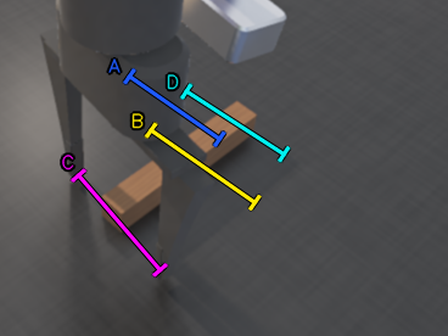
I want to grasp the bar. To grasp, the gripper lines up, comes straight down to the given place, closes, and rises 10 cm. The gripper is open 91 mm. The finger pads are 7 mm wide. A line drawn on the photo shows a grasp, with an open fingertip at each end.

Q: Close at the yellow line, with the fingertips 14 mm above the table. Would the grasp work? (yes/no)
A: yes
